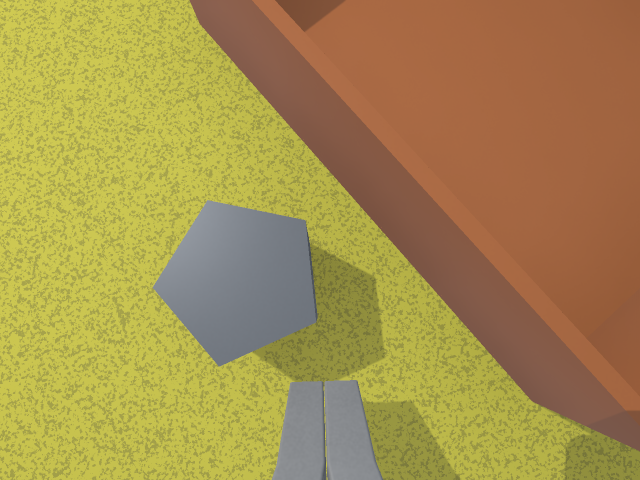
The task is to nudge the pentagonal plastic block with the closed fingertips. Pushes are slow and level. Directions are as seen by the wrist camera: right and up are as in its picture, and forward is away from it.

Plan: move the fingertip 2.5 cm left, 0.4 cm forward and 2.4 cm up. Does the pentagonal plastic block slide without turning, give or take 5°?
No.
